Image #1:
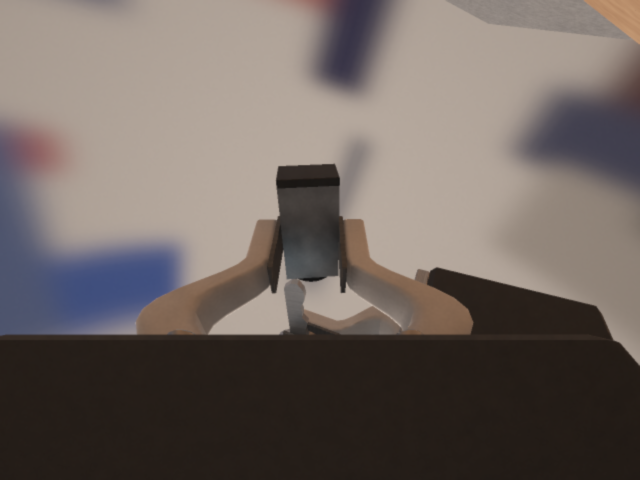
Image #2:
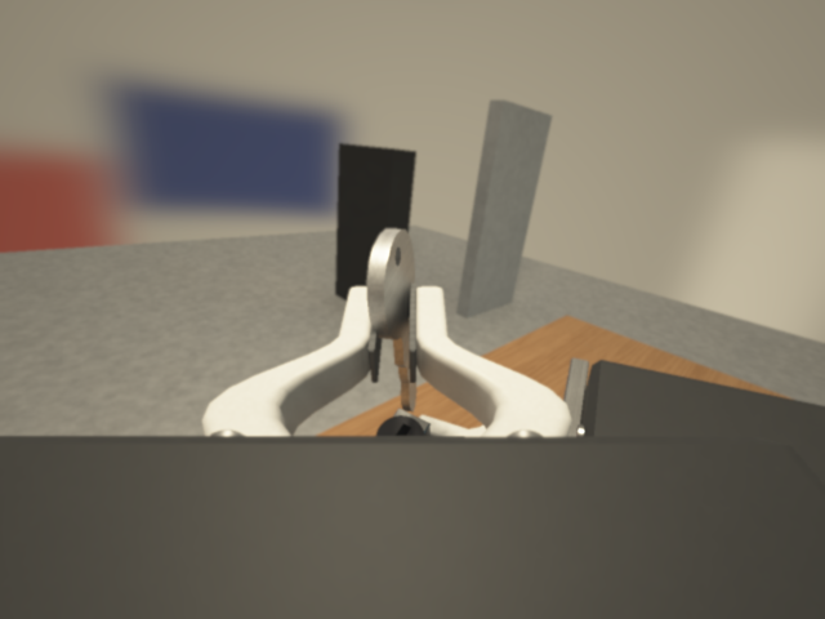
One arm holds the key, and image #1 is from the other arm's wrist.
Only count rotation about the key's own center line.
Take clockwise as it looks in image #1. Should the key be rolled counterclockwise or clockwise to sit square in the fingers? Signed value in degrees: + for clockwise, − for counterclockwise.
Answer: +13.4
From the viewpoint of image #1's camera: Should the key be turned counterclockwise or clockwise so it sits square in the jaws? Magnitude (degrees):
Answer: Clockwise, 13.4°
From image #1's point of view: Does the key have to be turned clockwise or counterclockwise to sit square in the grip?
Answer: Clockwise
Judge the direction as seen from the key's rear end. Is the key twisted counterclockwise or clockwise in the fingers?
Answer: Clockwise
